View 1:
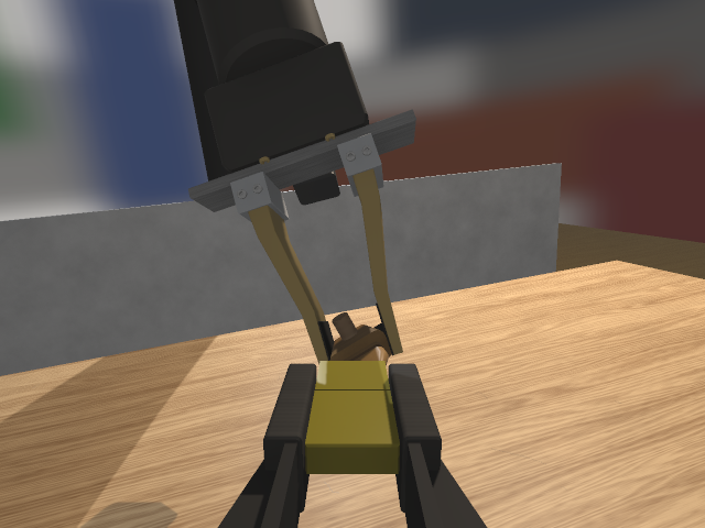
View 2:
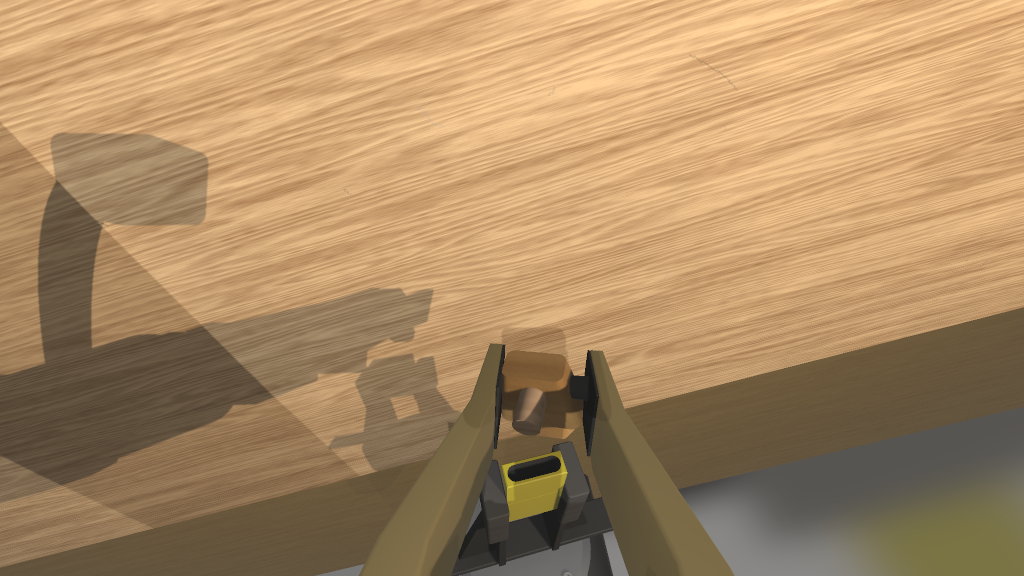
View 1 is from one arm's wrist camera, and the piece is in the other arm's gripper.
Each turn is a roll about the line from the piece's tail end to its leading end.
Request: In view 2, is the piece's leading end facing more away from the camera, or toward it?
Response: Away
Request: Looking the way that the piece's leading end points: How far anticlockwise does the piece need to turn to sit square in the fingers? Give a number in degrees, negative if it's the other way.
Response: 10
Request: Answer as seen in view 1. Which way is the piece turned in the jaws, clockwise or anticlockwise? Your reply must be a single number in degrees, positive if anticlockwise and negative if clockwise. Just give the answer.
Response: 10
